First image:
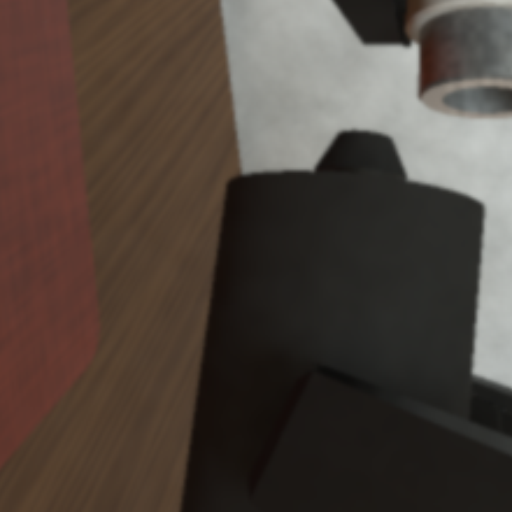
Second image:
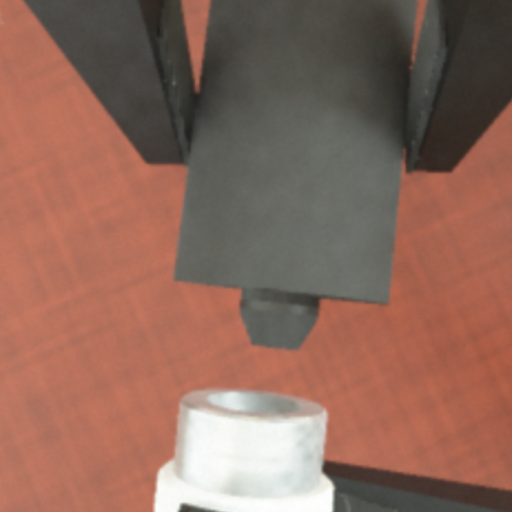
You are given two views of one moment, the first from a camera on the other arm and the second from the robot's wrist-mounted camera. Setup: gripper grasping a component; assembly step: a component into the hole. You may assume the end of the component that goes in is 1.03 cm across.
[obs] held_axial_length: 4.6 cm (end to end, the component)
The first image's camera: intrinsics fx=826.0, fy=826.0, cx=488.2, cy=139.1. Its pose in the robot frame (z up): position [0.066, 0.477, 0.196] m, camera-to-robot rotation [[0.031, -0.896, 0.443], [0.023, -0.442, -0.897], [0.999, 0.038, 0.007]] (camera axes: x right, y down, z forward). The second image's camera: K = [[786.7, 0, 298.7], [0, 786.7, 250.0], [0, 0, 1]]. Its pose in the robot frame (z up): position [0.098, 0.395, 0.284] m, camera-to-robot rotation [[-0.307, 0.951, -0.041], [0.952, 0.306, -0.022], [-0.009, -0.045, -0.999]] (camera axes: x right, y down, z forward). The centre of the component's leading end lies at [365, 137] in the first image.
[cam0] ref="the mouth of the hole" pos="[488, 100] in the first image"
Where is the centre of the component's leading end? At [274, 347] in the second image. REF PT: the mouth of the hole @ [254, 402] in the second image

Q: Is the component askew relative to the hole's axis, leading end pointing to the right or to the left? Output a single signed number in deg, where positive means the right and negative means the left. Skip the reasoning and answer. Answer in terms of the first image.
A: 4

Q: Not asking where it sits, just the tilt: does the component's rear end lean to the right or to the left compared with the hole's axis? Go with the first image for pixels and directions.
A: left
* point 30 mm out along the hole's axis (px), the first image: [488, 371]
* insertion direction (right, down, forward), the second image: [-0.10, 0.99, -0.01]
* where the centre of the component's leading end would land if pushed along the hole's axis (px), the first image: [366, 97]
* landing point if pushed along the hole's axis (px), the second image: [271, 383]
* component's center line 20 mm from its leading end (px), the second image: [292, 194]
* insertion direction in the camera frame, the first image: [0.00, -0.97, 0.25]
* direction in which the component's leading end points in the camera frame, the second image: [-0.11, 0.99, -0.08]
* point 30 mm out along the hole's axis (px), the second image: [282, 134]
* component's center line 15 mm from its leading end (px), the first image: [350, 271]

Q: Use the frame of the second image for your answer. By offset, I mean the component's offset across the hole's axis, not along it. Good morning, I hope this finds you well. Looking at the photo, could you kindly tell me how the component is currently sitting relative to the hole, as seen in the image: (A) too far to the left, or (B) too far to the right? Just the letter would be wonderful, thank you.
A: B

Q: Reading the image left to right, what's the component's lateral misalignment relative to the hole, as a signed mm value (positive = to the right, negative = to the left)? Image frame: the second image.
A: +1.7 mm
